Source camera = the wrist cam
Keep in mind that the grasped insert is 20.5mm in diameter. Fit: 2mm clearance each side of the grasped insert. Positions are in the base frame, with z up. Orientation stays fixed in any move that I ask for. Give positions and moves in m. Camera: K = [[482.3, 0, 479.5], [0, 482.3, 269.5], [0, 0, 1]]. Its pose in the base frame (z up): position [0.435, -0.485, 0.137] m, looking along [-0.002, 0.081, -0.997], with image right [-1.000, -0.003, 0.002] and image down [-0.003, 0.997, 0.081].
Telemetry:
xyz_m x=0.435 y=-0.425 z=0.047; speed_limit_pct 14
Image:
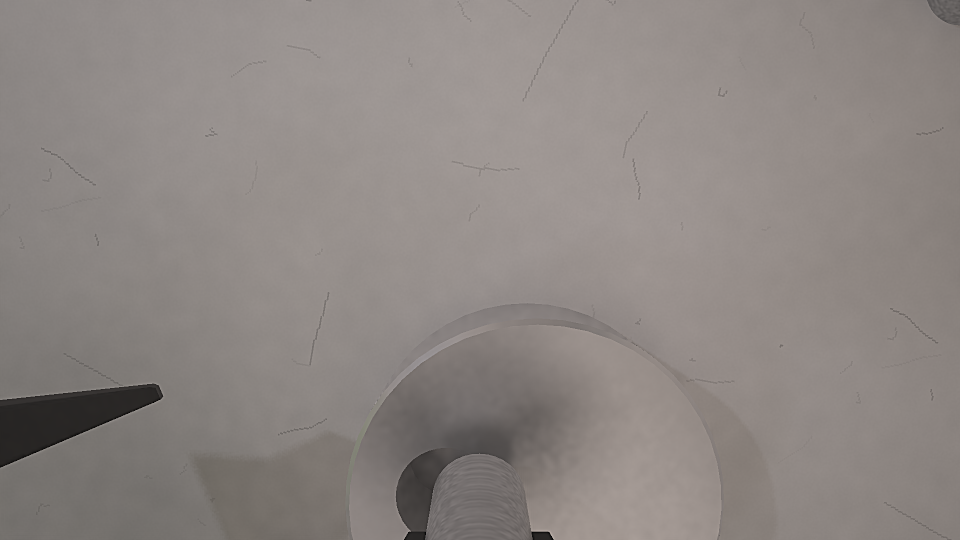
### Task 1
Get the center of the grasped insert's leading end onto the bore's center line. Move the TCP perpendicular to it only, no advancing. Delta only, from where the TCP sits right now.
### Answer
x=0.008 y=0.005 z=0.000
